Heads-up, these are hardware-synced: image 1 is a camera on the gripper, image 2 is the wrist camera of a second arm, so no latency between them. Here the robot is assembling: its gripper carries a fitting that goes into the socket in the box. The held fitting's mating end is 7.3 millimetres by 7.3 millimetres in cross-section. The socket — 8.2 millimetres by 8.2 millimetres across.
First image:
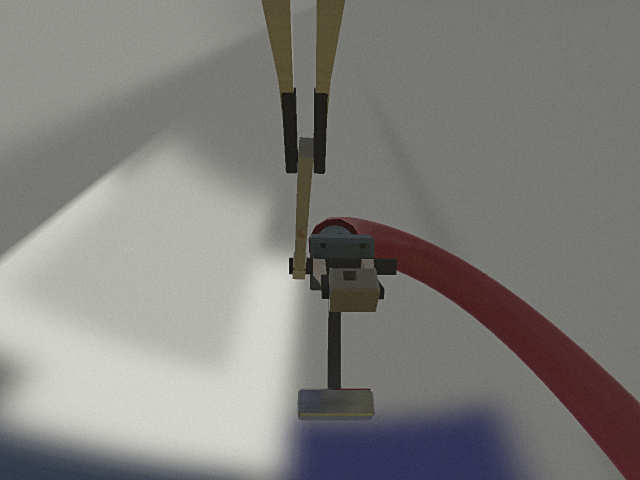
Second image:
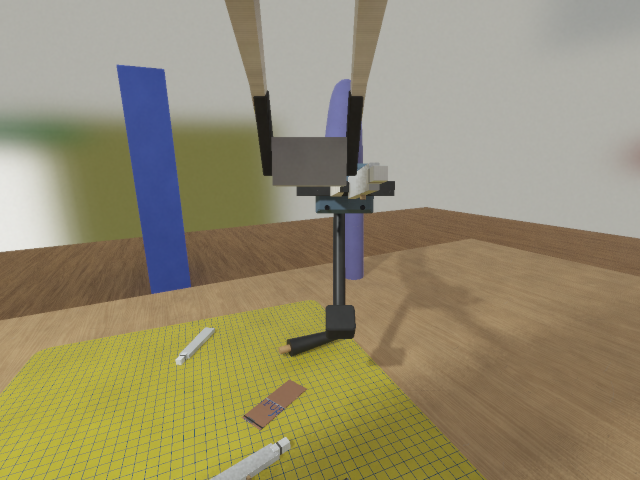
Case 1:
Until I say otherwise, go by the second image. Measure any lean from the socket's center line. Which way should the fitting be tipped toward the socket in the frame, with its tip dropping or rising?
dropping
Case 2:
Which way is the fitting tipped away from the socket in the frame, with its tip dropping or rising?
rising
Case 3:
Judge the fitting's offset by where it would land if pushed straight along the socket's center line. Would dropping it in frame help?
No
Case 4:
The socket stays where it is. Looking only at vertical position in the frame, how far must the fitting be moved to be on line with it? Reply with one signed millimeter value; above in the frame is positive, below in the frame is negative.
+4.5 mm
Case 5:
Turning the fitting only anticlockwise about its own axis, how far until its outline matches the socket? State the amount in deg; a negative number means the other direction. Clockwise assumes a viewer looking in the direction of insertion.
0
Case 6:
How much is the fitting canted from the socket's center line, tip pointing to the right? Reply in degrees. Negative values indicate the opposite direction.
4
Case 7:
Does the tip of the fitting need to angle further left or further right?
Further left
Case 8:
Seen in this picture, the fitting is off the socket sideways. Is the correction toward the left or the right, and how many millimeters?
Toward the left, 31.1 mm
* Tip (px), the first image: x=298, y=274
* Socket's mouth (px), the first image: x=349, y=275
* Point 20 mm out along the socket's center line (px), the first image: x=352, y=252
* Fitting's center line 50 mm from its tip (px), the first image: x=302, y=210
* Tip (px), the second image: x=380, y=173
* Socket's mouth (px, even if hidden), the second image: x=316, y=162
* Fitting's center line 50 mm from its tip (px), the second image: x=360, y=183
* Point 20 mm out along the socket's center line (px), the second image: x=316, y=166
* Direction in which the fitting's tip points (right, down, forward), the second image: [0.06, 0.07, -1.00]
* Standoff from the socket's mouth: 5.5 mm
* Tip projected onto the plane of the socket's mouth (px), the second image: x=383, y=172
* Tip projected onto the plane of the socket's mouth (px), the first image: x=299, y=280
